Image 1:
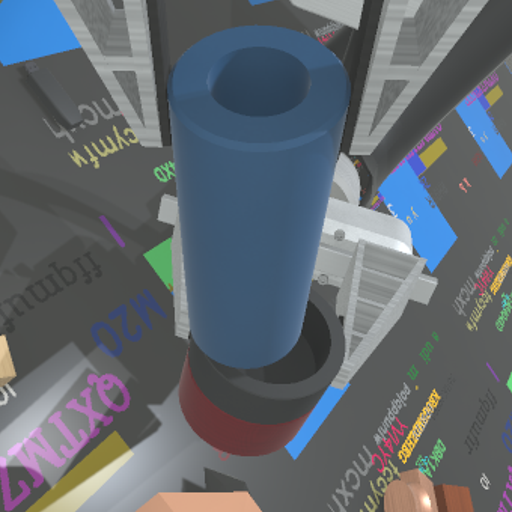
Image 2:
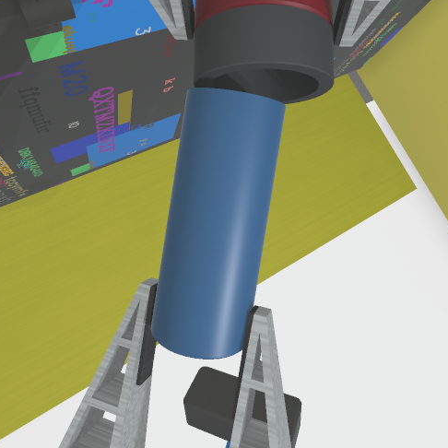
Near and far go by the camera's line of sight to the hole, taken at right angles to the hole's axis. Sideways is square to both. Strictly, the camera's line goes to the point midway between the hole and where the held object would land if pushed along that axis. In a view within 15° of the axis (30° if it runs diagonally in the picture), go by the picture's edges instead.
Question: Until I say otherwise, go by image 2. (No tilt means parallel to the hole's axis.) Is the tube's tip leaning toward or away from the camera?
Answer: It's leaning toward the camera.
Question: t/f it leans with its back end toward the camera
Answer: false
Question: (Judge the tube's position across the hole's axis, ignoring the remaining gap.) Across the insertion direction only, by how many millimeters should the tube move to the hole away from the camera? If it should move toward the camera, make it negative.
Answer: -1.6 mm
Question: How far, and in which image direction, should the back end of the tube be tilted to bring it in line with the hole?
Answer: 9° to the right
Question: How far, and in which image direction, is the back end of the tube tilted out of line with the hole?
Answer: 9° to the left
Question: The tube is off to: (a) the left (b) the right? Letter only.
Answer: a
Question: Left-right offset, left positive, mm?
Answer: 9.1 mm
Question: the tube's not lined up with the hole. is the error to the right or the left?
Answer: to the left
